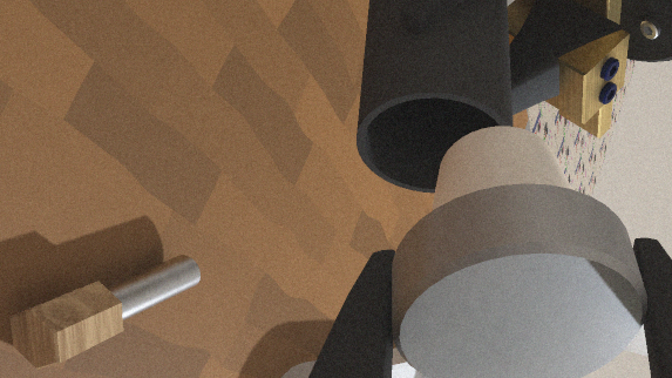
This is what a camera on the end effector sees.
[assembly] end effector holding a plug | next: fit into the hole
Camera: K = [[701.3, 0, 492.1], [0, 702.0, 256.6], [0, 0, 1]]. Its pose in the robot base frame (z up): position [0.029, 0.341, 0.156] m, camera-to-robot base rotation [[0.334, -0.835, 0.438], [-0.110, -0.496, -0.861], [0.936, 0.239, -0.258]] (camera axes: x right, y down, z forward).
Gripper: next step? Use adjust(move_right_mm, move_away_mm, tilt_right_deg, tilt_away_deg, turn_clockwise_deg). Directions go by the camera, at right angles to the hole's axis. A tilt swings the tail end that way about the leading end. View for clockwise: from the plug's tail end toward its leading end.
adjust(-11.0, 7.6, -4, 10, 0)
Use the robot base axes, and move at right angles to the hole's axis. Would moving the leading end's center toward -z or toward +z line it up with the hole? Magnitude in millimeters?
11.1 mm -z
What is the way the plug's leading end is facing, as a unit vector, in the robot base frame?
[0.88, -0.16, -0.44]
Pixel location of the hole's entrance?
[435, 147]
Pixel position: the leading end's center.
[497, 171]
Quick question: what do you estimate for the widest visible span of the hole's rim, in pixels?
142
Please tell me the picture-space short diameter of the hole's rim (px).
90
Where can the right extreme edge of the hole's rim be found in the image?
[506, 147]
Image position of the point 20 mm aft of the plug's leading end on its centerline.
[511, 261]
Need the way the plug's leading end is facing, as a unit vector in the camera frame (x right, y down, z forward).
[-0.10, -0.76, 0.64]
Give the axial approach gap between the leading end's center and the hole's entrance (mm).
11.4
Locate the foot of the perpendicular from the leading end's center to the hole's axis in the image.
[434, 197]
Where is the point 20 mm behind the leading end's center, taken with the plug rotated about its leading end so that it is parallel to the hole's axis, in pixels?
[500, 274]
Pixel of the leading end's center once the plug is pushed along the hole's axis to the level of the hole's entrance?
[495, 120]
